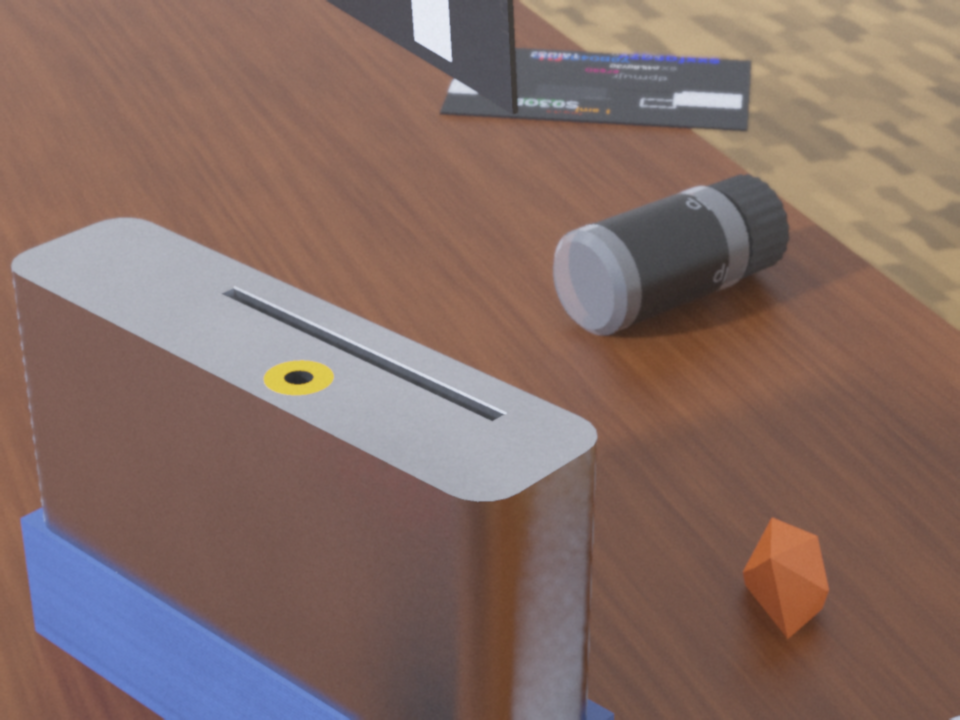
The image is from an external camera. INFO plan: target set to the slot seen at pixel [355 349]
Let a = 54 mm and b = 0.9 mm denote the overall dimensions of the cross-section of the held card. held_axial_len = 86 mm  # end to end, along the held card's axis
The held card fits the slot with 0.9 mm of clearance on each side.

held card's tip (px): [411, 51]
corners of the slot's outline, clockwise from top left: [220, 292], [233, 286], [505, 413], [492, 420]
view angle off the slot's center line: 61 degrees
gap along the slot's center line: 42.1 mm
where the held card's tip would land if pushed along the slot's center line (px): [416, 320]
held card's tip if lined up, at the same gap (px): [346, 75]
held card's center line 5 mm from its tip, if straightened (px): [411, 17]

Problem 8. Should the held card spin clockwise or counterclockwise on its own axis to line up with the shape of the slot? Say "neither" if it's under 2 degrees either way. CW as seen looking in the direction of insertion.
counterclockwise

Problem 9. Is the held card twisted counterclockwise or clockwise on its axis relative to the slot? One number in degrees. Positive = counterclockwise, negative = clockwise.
-17

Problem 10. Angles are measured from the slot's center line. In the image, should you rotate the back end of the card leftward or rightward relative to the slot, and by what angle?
Rightward, 3°

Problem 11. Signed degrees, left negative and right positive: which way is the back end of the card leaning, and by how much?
-3°

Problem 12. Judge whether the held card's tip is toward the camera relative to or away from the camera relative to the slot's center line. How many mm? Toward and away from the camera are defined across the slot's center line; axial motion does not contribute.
away, 8.4 mm

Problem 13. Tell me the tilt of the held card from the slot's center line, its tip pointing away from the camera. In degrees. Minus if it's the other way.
1
